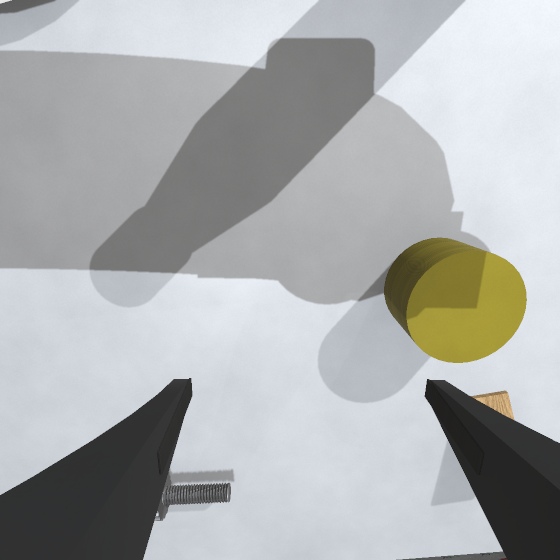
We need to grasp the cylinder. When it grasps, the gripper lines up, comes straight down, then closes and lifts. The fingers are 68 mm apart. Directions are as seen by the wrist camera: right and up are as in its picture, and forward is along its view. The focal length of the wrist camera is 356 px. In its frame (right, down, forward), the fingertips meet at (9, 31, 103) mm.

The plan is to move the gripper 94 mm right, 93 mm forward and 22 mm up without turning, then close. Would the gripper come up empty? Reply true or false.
true

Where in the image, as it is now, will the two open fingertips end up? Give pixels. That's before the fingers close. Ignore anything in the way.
(404, 295) and (526, 296)
